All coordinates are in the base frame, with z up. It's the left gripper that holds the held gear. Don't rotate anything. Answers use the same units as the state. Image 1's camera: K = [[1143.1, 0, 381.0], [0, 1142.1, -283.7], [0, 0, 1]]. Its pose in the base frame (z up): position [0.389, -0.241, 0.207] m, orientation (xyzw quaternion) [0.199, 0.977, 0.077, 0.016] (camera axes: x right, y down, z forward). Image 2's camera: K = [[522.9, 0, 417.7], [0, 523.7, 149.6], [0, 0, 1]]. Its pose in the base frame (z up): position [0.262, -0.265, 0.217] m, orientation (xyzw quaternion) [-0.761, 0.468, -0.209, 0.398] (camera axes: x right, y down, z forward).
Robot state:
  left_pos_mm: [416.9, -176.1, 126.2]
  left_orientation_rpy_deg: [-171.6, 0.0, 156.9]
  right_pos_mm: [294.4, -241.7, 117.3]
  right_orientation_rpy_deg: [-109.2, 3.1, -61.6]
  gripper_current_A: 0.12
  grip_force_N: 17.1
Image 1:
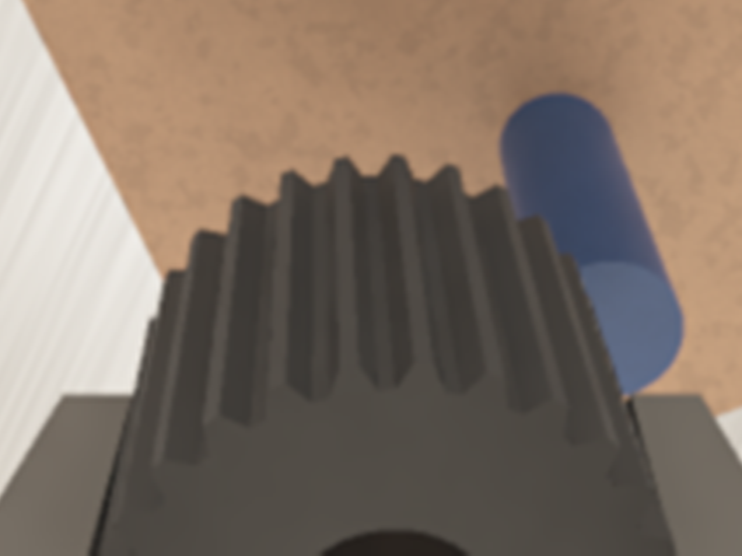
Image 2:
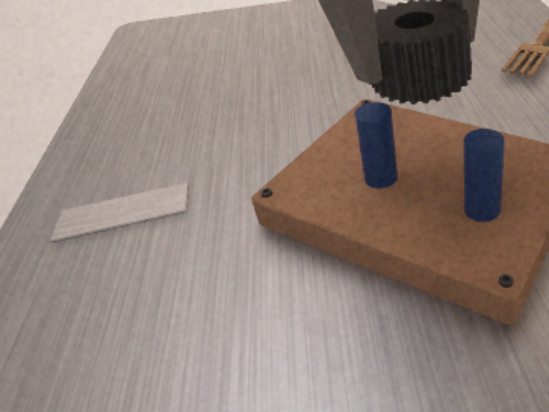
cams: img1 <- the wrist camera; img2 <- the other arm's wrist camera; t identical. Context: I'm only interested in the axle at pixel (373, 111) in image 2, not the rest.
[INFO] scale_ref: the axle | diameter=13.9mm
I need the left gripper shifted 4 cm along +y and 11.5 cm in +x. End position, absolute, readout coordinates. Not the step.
[531.9, -136.1, 126.2]
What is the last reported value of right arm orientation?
[-109.2, 3.1, -61.6]
